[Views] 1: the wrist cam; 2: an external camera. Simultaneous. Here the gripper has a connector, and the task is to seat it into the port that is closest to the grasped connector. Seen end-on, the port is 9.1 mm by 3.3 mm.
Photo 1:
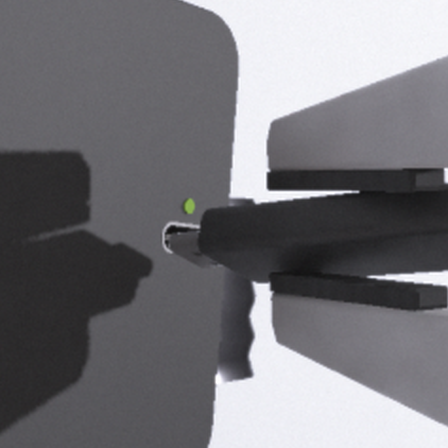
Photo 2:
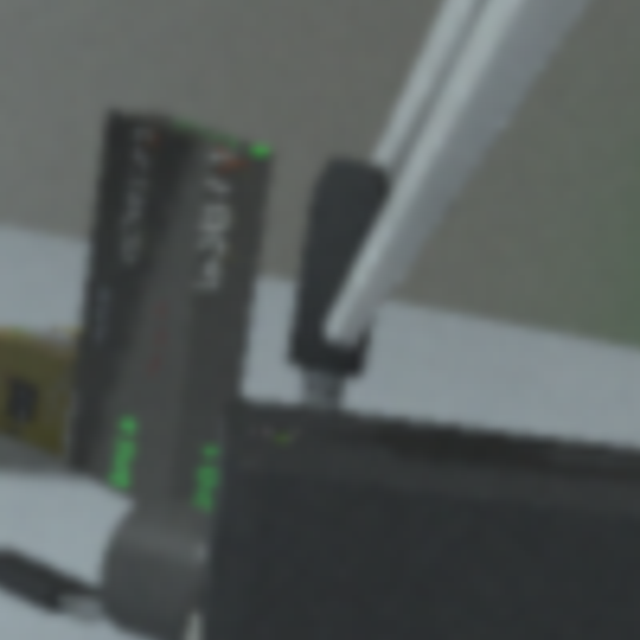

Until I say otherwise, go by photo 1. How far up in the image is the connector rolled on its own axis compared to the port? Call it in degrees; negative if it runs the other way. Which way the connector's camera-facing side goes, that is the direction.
+15
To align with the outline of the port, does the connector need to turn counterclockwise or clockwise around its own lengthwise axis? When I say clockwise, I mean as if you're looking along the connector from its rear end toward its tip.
Counterclockwise
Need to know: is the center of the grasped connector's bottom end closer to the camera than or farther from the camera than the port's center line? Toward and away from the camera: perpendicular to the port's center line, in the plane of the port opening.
Closer
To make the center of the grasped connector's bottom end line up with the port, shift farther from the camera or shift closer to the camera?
Farther
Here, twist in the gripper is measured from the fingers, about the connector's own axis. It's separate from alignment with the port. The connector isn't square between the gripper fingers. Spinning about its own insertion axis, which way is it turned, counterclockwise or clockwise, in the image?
clockwise
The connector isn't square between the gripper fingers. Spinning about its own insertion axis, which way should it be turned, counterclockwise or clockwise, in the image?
counterclockwise
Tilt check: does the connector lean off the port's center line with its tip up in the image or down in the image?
Down
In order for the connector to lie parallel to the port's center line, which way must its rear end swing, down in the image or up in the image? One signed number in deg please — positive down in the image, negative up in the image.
+7
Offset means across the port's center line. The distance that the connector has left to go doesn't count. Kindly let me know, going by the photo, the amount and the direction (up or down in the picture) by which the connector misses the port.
Down, 1.6 mm
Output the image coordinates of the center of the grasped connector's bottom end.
(187, 251)
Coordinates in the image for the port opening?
(185, 238)
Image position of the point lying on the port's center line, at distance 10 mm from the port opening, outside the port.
(245, 241)
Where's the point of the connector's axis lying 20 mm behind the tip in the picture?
(319, 239)
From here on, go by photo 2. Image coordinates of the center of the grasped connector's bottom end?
(319, 406)
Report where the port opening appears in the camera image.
(280, 433)
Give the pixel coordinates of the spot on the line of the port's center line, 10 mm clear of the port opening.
(288, 378)
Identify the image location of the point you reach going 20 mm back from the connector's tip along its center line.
(335, 299)
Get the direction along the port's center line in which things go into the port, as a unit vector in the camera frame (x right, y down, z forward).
[-0.13, 0.98, 0.17]
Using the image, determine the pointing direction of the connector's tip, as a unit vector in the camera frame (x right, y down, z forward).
[-0.14, 0.95, 0.28]
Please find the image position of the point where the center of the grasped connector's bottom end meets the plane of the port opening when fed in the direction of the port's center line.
(315, 436)
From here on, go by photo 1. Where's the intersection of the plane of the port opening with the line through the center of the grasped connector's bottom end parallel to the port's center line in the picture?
(154, 249)
